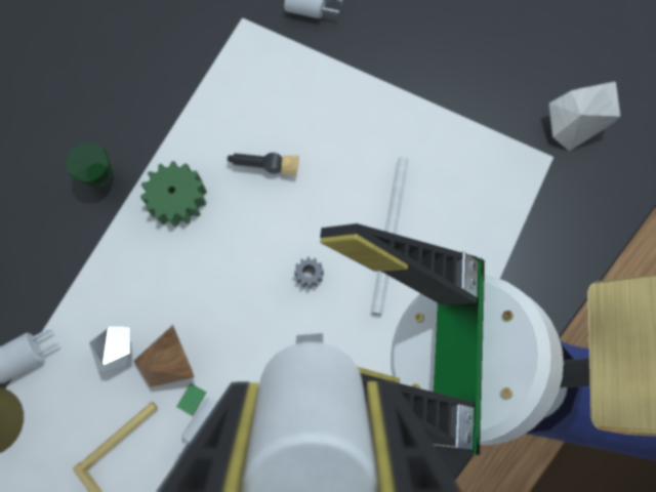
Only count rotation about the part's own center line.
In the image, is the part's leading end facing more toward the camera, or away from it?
Away

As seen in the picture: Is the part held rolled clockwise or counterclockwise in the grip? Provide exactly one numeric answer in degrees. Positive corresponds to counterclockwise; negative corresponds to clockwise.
+4
